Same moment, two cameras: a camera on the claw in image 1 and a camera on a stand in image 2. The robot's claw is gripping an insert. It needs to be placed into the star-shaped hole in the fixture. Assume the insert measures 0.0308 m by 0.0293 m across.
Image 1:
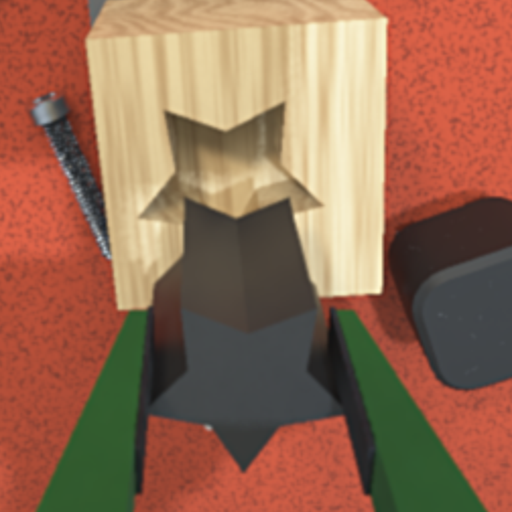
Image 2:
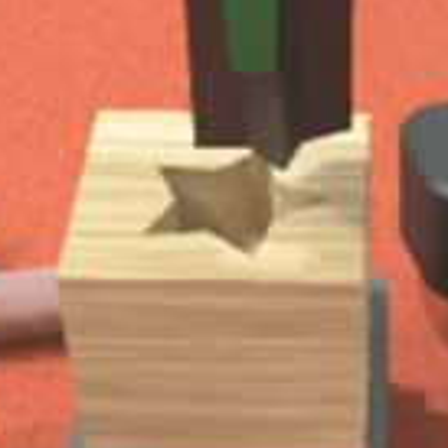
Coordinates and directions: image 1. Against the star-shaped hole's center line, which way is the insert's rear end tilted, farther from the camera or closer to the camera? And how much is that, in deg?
1° farther
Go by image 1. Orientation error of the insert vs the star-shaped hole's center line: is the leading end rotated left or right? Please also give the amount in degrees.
1° right
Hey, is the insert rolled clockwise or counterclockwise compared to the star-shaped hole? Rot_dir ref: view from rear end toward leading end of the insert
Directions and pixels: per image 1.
clockwise
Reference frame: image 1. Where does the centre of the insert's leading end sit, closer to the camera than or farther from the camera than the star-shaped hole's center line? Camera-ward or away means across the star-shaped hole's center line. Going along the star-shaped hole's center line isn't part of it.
farther
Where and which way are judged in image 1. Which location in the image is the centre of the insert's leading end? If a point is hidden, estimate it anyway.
[235, 261]
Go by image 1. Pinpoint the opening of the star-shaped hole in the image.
[228, 183]
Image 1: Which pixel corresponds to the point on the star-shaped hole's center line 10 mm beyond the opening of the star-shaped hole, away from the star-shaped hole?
[231, 201]
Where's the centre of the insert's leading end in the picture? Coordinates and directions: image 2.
[269, 125]
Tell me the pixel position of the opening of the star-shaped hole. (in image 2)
[230, 199]
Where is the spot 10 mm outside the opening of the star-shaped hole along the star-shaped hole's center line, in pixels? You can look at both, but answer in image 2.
[227, 159]
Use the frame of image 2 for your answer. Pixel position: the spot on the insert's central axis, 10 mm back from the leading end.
[268, 82]
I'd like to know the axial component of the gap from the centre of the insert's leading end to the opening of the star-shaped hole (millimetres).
18.2
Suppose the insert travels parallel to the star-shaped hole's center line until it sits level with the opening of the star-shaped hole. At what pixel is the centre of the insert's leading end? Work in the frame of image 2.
[273, 200]
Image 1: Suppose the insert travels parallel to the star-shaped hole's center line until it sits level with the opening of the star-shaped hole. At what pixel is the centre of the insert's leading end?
[230, 223]
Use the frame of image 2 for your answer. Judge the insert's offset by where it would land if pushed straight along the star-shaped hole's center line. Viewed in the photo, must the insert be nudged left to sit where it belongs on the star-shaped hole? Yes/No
Yes
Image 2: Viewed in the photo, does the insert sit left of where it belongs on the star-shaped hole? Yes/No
No
